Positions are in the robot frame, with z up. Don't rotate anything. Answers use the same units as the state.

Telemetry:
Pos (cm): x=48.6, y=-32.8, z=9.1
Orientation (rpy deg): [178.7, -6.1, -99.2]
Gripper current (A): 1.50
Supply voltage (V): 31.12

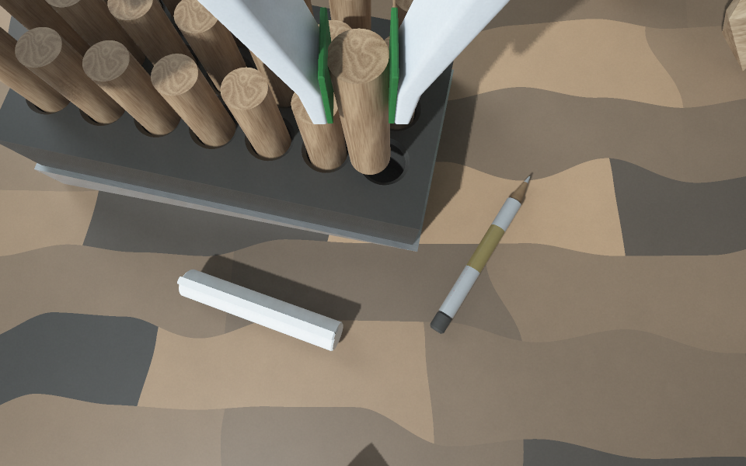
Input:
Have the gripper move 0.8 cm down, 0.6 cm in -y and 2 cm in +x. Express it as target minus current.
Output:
x=2.0, y=-0.6, z=-0.8
